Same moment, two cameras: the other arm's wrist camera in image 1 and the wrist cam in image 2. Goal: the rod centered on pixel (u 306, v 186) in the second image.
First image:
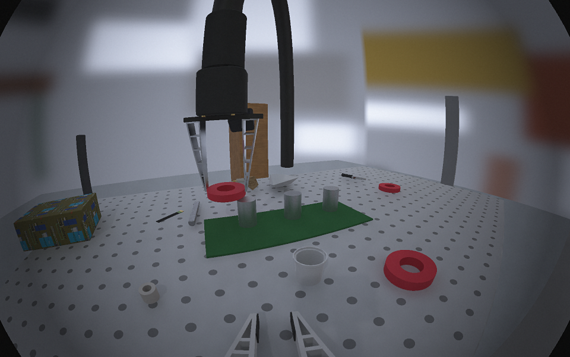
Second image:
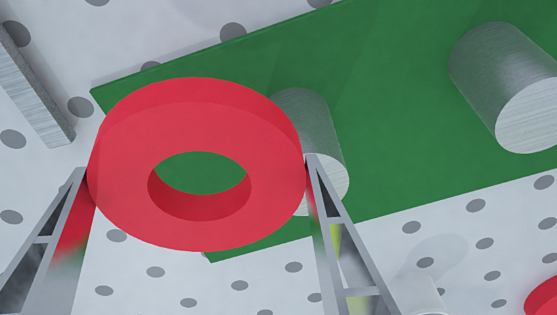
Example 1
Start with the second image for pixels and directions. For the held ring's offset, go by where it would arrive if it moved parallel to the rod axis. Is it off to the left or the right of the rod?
left
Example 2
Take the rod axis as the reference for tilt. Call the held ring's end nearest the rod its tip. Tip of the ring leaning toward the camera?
Yes
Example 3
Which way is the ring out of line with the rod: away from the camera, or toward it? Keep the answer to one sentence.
It is out of line toward the camera.
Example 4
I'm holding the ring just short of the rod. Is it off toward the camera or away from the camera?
It's off toward the camera.
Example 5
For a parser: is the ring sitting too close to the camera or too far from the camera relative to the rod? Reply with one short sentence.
It is too close to the camera.
